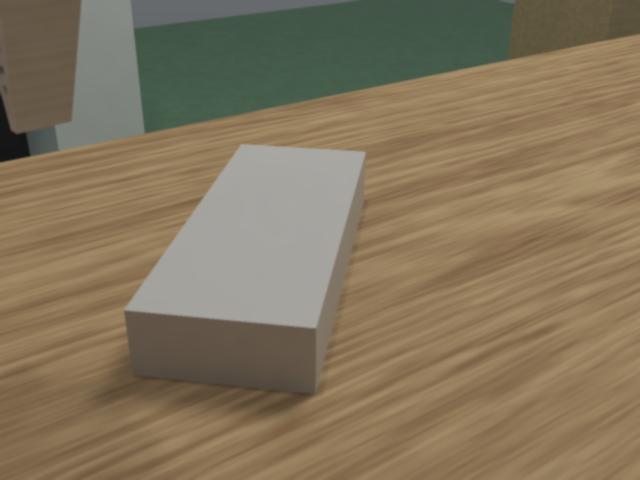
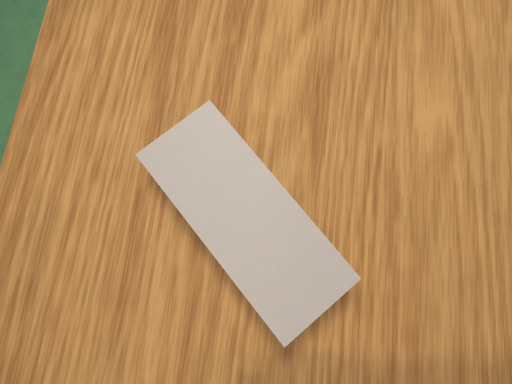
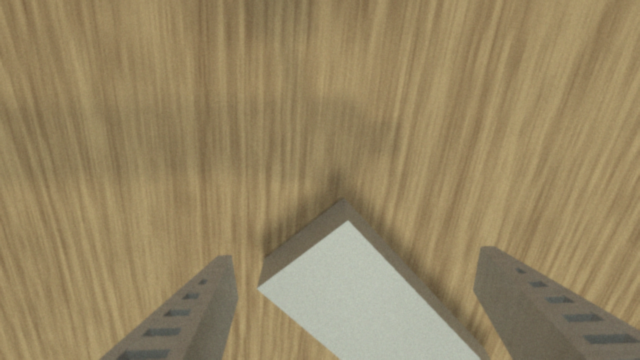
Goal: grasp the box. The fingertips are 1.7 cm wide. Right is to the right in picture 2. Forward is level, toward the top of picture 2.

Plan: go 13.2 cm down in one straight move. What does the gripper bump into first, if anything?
Nothing
